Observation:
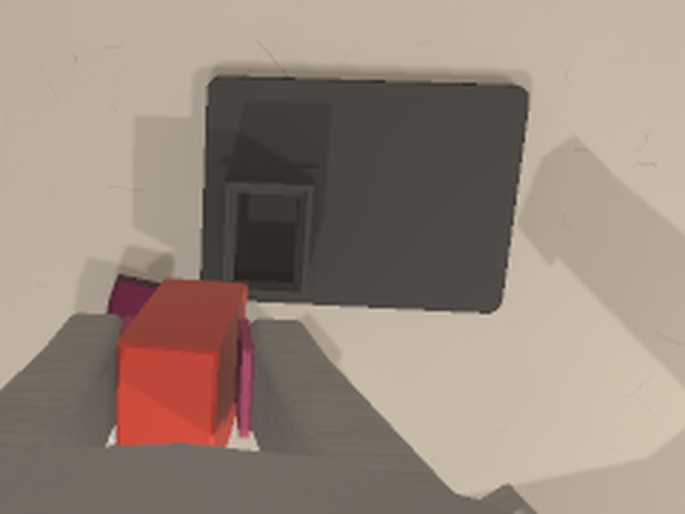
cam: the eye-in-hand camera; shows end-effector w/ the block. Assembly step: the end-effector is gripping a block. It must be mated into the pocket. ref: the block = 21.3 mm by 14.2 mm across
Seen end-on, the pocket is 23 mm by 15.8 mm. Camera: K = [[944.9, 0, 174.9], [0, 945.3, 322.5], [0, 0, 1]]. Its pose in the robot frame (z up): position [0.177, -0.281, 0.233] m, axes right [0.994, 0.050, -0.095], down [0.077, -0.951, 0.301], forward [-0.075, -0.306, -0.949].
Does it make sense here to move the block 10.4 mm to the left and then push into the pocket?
Not yet. That move goes the wrong way. Swing the block's back end 5° to the right, pivoting on its tip. Shift the block 10.4 mm to the right. Then push it straight in.
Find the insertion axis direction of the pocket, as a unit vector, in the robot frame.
[0.00, 0.00, -1.00]
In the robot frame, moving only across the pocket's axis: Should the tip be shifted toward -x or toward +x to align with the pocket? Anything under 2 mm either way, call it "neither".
+x
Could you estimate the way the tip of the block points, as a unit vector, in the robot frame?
[0.09, 0.00, -1.00]
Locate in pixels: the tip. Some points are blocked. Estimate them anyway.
(204, 338)
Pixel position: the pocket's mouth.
(266, 240)
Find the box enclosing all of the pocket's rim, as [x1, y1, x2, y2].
[233, 194, 299, 284]
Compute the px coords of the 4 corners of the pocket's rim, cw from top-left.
(237, 194), (299, 196), (294, 284), (233, 281)
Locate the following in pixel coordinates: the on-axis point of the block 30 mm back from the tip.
(172, 403)
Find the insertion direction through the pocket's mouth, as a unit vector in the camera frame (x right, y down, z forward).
[0.10, -0.30, 0.95]
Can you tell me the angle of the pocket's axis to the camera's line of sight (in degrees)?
13°
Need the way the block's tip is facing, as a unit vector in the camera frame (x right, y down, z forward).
[0.18, -0.30, 0.94]
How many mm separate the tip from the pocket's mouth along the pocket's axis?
Can't tell exactly when looking along the axis: roughly 78 to 104 mm. A side view would help.
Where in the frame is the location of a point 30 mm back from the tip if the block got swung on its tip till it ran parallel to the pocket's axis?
(190, 404)
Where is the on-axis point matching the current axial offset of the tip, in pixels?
(264, 343)
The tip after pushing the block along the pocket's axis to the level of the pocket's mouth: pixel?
(225, 237)
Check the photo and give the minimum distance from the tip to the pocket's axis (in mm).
10.4 mm
